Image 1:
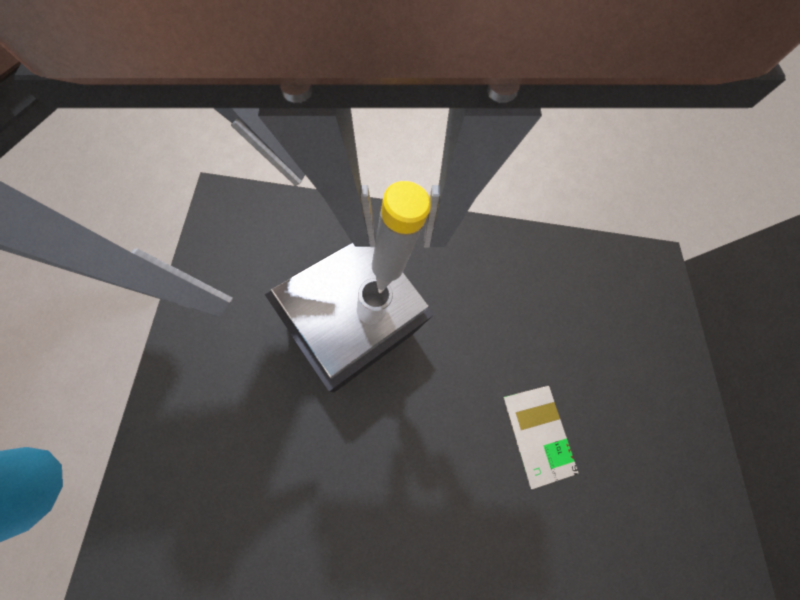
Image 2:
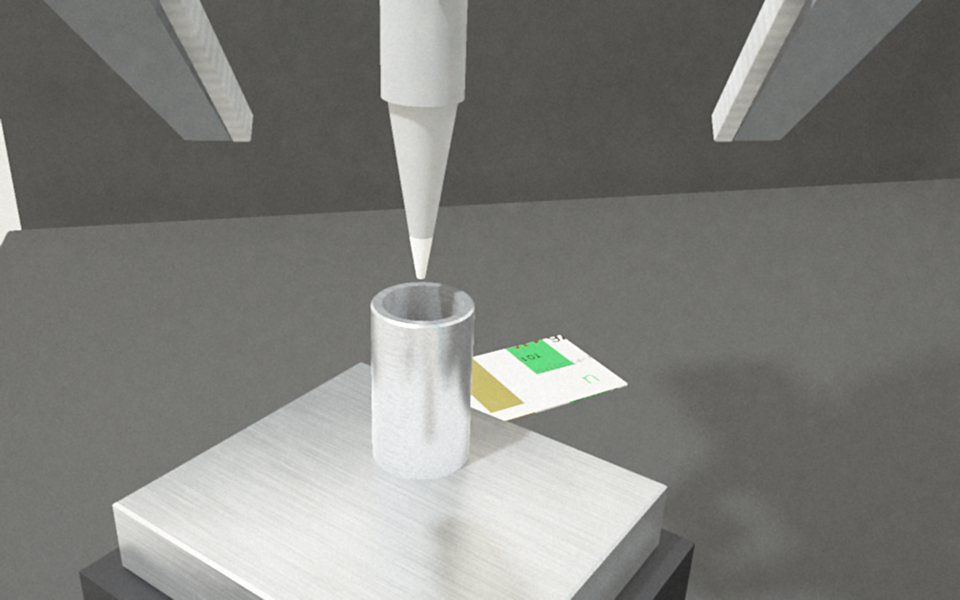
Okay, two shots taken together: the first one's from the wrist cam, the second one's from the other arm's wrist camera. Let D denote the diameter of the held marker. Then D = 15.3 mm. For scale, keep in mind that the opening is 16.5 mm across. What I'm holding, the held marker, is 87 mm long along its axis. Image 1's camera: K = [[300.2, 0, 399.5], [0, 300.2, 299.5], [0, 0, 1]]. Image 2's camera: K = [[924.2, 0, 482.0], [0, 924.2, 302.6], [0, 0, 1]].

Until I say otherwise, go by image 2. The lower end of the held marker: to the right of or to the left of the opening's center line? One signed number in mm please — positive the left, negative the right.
0.5
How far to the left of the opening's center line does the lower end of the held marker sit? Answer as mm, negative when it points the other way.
0.5
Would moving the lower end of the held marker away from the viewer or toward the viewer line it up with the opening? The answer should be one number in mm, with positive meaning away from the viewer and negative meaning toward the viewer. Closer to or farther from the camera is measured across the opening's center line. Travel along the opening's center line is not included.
-2.0
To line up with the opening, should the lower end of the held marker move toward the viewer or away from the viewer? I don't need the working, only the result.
Toward
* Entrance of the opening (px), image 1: (375, 293)
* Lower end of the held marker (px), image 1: (379, 291)
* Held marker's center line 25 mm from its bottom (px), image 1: (384, 275)
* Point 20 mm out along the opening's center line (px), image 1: (378, 281)
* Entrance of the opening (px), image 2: (423, 302)
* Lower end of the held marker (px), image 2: (420, 277)
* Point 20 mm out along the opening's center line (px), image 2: (424, 208)
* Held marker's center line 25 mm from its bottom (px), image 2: (422, 156)
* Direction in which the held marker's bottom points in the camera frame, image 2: [-0.04, 0.90, 0.43]
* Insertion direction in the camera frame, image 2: [-0.04, 0.90, 0.43]
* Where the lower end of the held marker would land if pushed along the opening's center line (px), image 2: (420, 298)
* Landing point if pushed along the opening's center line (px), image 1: (379, 294)
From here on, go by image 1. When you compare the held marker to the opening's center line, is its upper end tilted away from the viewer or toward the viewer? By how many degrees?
0 degrees
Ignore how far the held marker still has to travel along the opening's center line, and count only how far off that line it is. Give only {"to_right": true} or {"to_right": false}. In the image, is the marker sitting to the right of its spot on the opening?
{"to_right": true}
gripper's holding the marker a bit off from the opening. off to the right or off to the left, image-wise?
to the right
